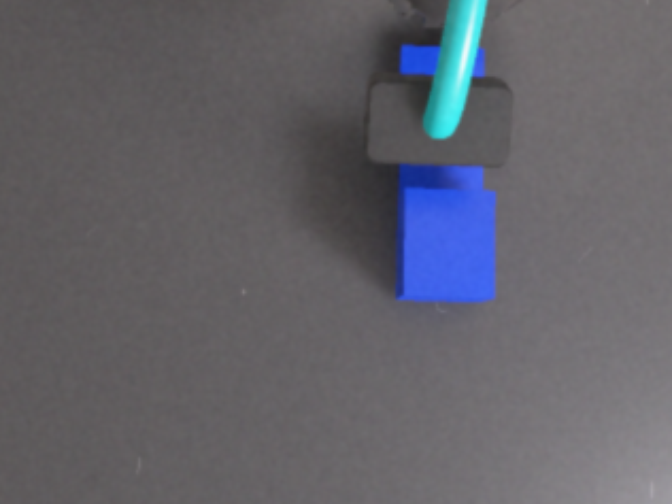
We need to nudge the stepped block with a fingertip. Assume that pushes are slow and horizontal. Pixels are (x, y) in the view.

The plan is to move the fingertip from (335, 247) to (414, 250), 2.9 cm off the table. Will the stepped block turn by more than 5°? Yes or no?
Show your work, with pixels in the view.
In the view, it goes mostly right.
The center of mass is at (442, 211).
The push's line passes below the center of mass.
Pushing right, below the center of mass, turns it counterclockwise.
Answer: Yes
